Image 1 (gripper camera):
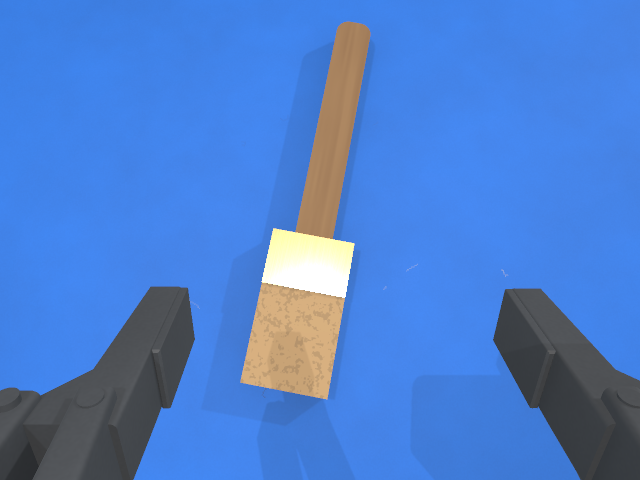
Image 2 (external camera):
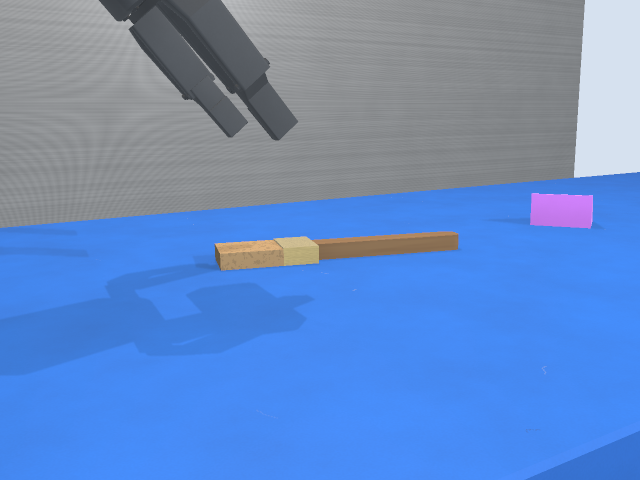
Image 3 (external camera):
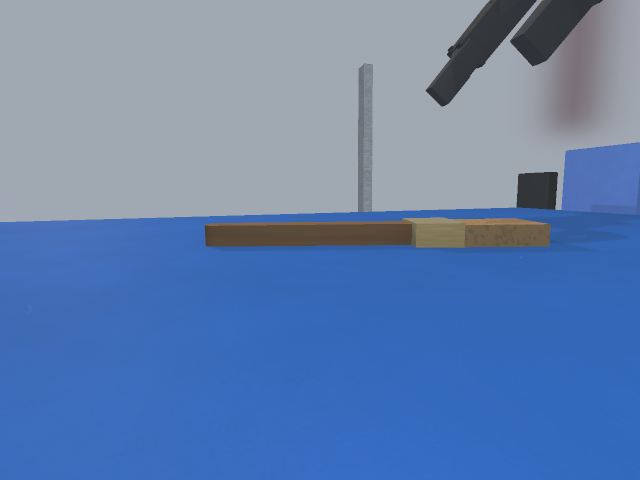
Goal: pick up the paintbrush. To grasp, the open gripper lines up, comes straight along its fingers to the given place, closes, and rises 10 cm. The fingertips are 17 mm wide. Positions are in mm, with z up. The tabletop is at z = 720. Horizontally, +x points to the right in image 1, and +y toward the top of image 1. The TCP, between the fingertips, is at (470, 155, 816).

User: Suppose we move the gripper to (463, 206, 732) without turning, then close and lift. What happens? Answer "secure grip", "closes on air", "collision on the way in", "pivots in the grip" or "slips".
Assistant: secure grip

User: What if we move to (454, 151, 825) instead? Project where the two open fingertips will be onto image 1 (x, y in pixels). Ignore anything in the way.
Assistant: (114, 327) and (450, 329)

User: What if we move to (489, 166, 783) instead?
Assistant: (270, 286) and (509, 287)
